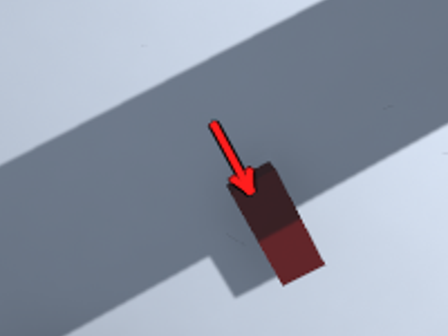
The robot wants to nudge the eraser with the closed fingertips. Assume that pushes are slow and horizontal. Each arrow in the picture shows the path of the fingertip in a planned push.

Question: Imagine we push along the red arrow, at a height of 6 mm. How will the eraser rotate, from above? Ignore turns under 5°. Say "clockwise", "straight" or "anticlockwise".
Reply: straight
